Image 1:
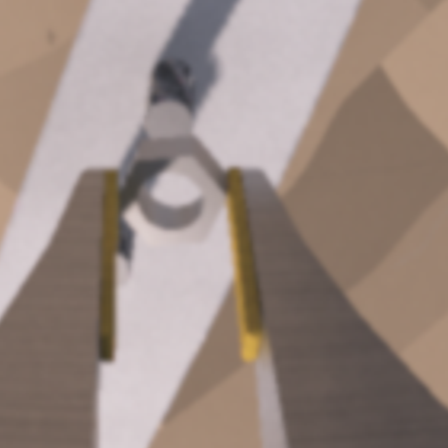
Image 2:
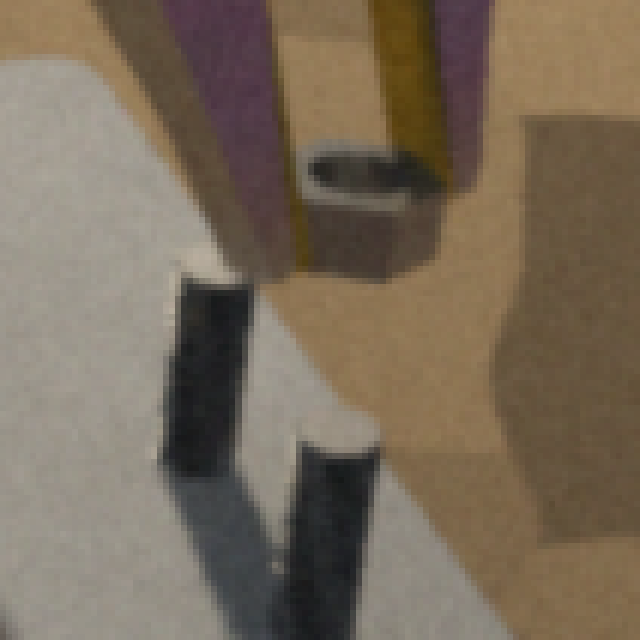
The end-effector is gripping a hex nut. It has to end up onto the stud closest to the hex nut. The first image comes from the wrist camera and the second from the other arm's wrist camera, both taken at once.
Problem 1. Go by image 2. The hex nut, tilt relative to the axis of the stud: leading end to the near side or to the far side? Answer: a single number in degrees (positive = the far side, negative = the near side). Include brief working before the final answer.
Leading end at (347, 247)
10 mm back along its center line: (369, 102)
If it were straight, that would be at (367, 109)
The difference has a component of 7.5 px to the far side
At about 7.95 px/mm, that's 7.5 / 7.95 = 0.9 mm
Its back end leans asin(0.9 / 10) = 5° that way, so its leading end points to the near side
So: -5
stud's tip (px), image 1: (169, 123)
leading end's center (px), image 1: (174, 178)
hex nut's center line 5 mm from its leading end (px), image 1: (170, 201)
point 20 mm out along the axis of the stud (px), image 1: (165, 197)
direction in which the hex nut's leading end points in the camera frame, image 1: [0.13, -0.29, 0.95]
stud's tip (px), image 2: (339, 429)
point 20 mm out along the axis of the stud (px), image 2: (377, 166)
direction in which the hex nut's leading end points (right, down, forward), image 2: [-0.03, 0.85, 0.52]
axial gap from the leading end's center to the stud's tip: 14.0 mm
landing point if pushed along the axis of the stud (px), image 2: (322, 428)
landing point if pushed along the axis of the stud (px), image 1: (176, 129)
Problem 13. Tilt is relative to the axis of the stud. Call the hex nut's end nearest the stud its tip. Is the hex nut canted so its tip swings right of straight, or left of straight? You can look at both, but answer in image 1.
Right
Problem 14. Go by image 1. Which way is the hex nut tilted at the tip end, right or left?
Right
